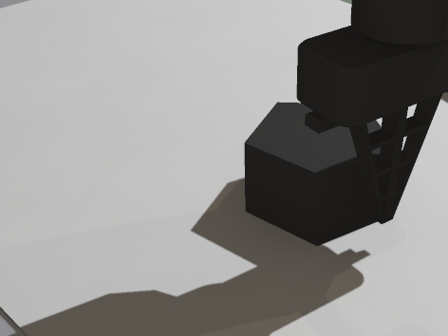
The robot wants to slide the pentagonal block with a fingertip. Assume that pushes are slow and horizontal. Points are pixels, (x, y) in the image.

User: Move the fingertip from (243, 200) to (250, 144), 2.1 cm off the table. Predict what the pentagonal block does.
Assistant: It slides, and turns clockwise by about 40° (seen from above).
